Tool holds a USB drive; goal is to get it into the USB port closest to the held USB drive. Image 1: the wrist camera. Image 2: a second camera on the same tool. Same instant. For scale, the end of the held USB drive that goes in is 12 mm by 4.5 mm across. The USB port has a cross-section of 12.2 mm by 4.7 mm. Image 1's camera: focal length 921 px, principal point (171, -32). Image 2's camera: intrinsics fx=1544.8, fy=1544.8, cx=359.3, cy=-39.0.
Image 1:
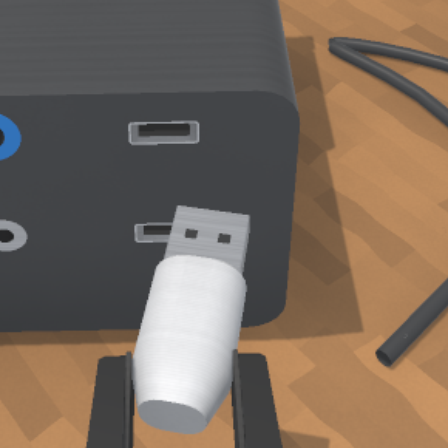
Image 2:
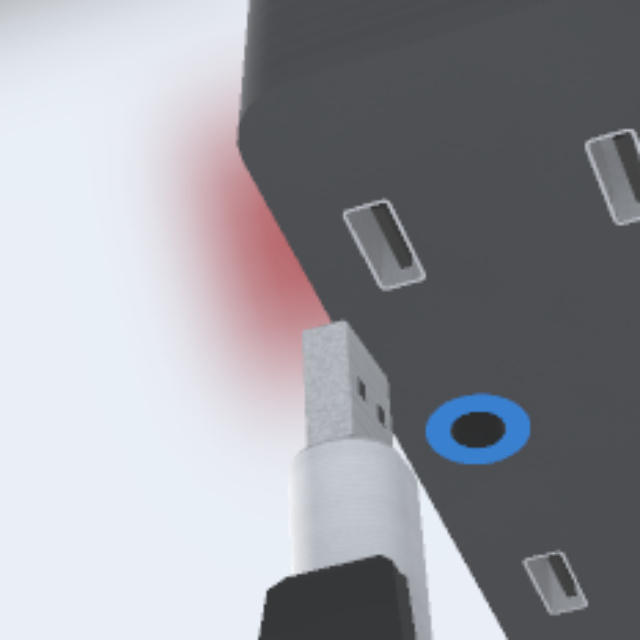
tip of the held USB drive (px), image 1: (213, 218)
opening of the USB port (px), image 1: (163, 132)
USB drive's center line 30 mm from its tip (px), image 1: (178, 383)
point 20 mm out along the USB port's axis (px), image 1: (164, 217)
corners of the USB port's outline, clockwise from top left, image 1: (130, 124), (196, 122), (197, 141), (131, 142)
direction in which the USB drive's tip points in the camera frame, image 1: [0.19, -0.53, 0.82]
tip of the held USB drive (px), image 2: (345, 354)
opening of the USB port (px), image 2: (384, 245)
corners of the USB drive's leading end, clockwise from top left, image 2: (300, 329), (345, 317), (388, 377), (345, 388)
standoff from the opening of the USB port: 22.0 mm
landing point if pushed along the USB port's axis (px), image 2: (344, 198)
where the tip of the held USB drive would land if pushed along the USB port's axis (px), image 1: (207, 125)

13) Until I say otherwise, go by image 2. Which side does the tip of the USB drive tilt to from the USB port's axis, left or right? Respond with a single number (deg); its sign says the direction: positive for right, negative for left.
-2.9

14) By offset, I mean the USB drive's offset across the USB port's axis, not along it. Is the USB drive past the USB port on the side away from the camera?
No

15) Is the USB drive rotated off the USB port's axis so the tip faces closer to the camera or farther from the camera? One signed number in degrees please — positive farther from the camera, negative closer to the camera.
-11.5

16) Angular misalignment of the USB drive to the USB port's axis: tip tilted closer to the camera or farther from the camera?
closer
